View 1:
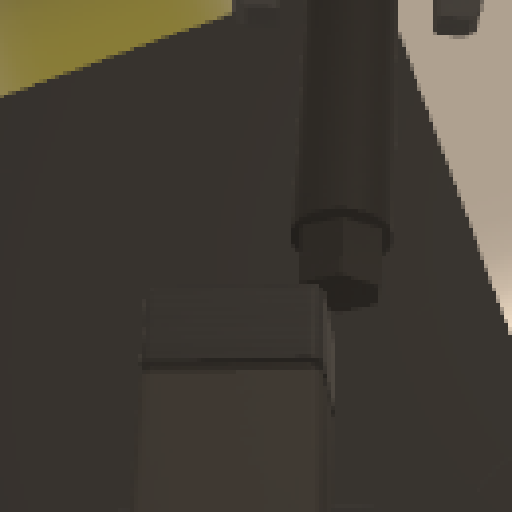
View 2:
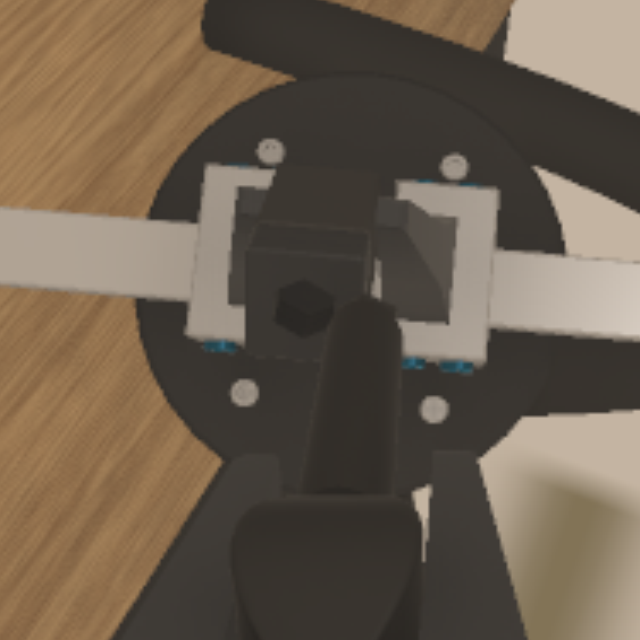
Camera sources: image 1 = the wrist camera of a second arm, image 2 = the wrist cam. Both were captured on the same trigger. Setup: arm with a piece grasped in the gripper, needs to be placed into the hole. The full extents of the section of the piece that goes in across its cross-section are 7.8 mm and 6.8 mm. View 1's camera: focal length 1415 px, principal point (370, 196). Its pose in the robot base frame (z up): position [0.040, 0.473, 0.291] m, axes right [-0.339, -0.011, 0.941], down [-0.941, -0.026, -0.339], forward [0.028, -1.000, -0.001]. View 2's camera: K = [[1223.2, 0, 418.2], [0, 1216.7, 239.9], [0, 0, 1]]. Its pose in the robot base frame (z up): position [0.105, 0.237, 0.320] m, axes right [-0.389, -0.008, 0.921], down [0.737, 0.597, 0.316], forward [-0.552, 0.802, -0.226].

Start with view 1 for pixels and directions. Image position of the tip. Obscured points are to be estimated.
(339, 293)
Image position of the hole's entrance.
(245, 319)
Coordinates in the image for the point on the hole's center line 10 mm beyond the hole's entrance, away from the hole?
(249, 209)
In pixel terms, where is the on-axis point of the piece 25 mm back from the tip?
(350, 48)
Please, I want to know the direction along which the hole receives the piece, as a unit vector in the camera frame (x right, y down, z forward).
[0.00, 0.89, -0.45]
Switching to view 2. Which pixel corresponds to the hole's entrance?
(303, 309)
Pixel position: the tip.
(367, 320)
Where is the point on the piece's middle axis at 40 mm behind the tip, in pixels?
(340, 545)
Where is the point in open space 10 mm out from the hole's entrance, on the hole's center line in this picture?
(291, 356)
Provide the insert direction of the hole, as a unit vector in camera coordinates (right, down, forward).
[0.05, -0.47, 0.88]
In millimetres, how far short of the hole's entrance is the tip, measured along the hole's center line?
2 mm
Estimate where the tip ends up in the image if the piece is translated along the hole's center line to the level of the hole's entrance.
(369, 309)
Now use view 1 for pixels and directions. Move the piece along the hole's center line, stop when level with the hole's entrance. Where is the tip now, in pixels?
(339, 320)
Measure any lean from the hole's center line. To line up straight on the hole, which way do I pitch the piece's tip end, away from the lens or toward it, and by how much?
Away from the lens, 3°
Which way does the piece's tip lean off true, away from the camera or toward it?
Toward
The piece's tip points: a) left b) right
a
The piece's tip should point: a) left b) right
b
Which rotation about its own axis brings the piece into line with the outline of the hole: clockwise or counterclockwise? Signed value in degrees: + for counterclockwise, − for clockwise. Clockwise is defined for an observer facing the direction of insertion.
-6
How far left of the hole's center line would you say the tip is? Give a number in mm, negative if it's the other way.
-8
